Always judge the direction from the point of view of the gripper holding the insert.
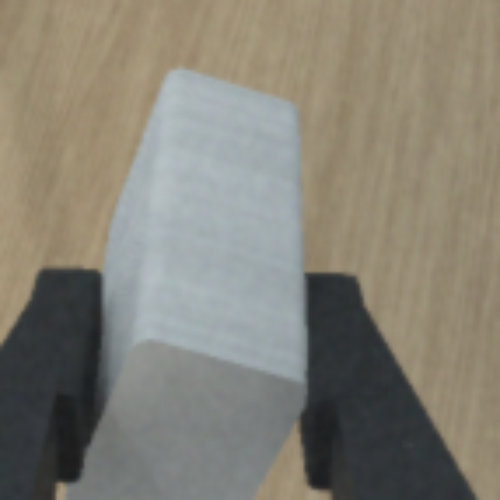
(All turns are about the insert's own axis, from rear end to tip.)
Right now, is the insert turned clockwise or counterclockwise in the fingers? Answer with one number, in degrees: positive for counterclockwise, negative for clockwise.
-18
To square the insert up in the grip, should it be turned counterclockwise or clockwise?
Counterclockwise
